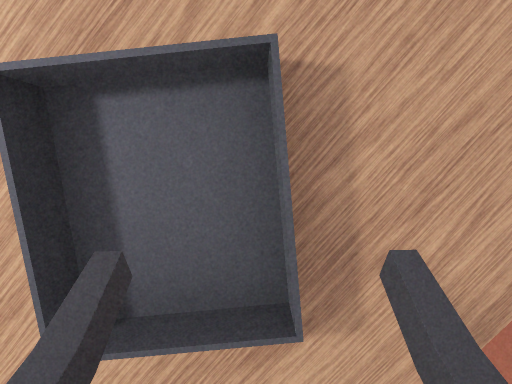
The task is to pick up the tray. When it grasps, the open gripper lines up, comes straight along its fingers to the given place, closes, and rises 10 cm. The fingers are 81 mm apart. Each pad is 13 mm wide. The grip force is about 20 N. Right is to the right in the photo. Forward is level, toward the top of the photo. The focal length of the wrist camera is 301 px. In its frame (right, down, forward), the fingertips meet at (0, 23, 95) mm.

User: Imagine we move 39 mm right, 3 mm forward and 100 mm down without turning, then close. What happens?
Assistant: It's held firmly, and lifts cleanly.
